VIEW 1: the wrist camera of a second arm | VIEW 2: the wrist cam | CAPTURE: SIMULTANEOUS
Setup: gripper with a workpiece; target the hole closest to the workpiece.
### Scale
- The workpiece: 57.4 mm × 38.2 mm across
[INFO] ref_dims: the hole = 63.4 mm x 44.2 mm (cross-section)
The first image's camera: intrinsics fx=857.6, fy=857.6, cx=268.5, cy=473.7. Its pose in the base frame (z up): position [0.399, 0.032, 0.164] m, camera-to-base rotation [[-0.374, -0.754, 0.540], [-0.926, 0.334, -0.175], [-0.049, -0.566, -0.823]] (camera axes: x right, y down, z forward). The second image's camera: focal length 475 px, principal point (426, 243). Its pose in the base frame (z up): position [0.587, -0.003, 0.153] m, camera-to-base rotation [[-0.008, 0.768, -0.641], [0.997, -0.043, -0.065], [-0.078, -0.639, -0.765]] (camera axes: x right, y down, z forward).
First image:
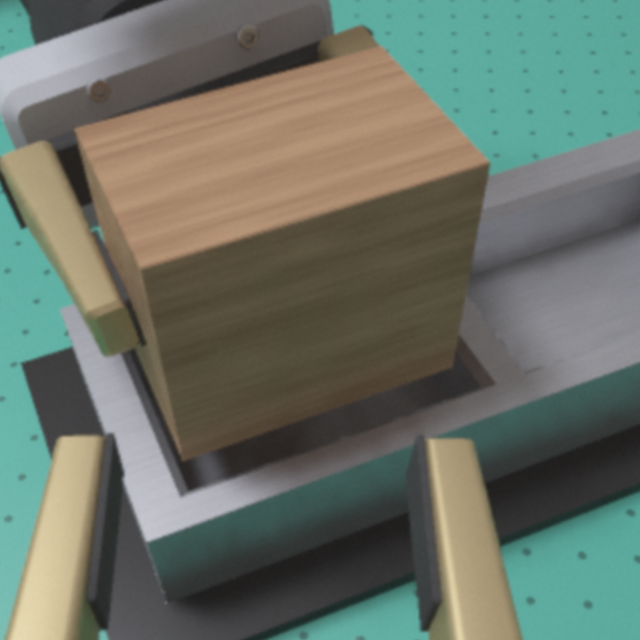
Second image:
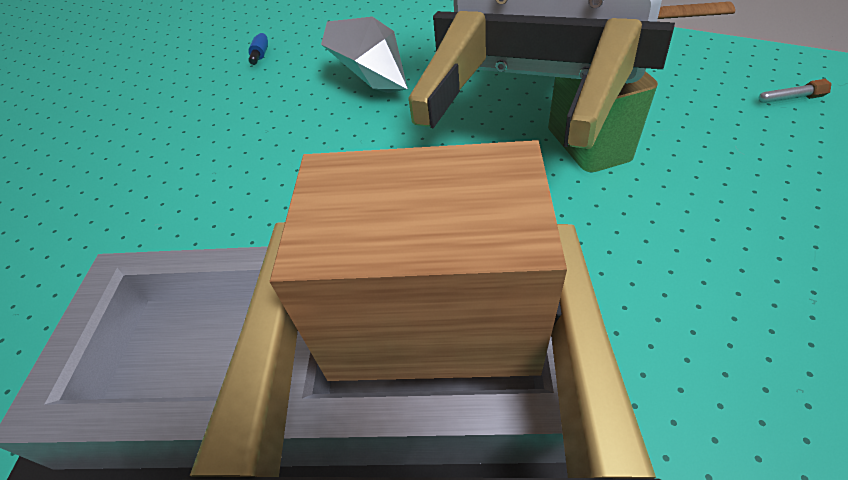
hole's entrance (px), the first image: (295, 355)
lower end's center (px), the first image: (284, 348)
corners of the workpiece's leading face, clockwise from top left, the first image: (126, 329), (369, 252), (452, 368), (183, 461)
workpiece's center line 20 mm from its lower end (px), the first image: (281, 274)
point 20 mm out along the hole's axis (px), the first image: (293, 283)
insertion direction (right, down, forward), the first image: [0.05, 0.57, 0.82]
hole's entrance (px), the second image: (426, 317)
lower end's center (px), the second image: (432, 316)
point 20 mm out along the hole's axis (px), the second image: (420, 278)
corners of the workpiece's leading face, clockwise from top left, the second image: (344, 268), (523, 261), (541, 375), (327, 381)
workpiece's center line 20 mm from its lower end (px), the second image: (427, 277)
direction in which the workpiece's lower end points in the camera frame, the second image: [0.08, 0.63, 0.77]
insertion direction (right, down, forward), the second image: [0.08, 0.64, 0.76]
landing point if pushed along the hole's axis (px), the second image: (433, 320)
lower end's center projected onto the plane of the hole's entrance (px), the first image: (284, 354)
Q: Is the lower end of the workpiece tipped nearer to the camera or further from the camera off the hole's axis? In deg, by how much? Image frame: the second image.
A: 0°
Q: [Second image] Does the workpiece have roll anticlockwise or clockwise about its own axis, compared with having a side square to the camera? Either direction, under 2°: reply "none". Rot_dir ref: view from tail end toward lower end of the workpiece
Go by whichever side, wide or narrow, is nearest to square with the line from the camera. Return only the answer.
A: clockwise
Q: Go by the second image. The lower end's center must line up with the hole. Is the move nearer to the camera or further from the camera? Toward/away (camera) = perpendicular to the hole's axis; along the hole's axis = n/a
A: further
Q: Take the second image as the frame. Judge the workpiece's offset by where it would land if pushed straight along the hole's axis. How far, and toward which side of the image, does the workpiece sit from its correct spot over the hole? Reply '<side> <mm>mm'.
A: right 1.9mm
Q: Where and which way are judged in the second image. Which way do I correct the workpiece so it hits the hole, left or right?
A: left
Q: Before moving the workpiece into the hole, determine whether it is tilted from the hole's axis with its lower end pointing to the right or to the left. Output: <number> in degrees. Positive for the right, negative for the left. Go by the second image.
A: 0
